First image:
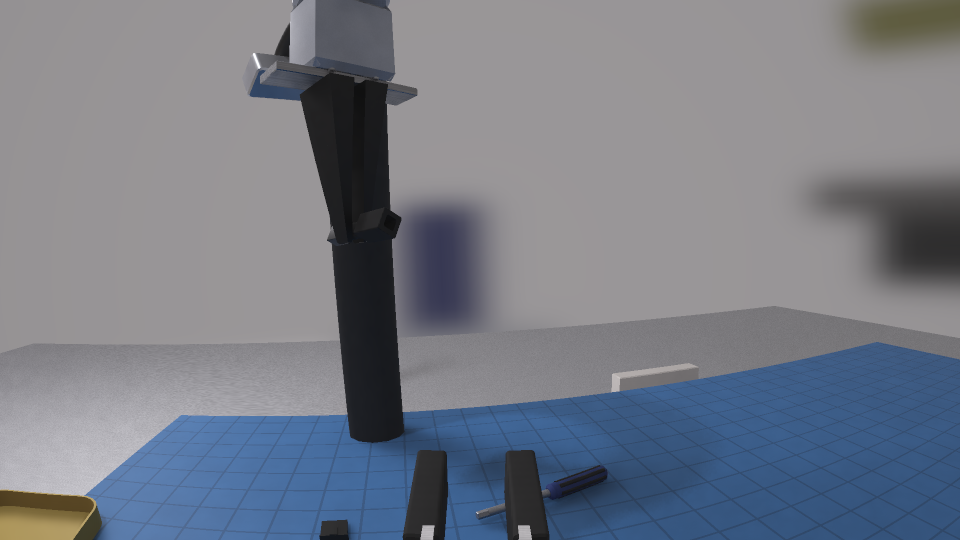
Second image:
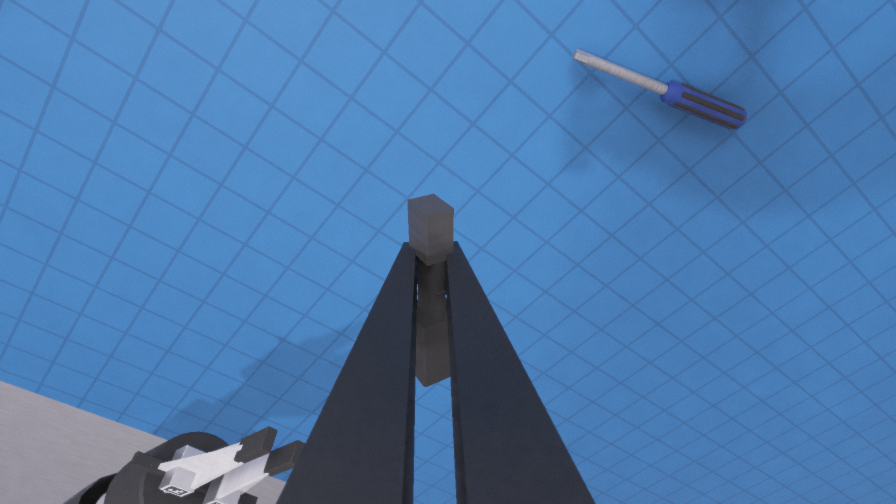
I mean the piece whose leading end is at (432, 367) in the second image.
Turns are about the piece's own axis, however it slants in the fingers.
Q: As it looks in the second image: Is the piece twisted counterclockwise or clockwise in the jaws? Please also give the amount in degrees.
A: Counterclockwise, 29°
